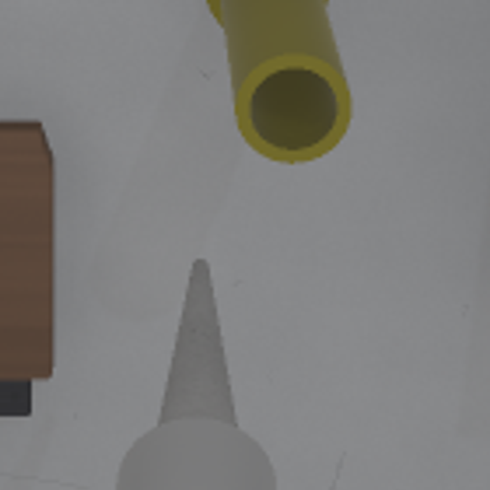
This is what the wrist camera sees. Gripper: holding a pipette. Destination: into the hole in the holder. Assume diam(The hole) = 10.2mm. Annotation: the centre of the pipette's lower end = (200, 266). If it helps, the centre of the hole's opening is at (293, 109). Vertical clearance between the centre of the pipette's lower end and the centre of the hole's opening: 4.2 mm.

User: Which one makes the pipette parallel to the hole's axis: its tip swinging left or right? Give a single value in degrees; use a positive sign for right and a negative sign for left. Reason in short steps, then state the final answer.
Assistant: Tip at (200, 266)
30 mm back along its center line: (198, 394)
If it were straight, that would be at (209, 392)
The difference has a component of 11.6 px left
At about 9.74 px/mm, that's 11.6 / 9.74 = 1.2 mm
Its tail end leans asin(1.2 / 30) = 2° that way, so its tip points right
Answer: -2
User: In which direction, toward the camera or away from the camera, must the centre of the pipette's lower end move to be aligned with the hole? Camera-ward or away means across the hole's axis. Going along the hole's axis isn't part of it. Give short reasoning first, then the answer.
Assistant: Tip at (200, 266), hole at (293, 109)
Gap along the axis ≈ 4.2 mm
Pushed straight in, it lands at (199, 251)
Its miss has a component of 128.5 px away from the camera
Scale that way ≈ 7.9 px/mm
Offset = 128.5 / 7.9 = 16.3 mm
Answer: Toward
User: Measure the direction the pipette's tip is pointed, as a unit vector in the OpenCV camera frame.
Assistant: [0.03, -0.29, 0.96]
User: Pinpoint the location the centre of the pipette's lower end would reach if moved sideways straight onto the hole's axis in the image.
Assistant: (296, 122)
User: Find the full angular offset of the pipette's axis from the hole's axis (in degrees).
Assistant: 2
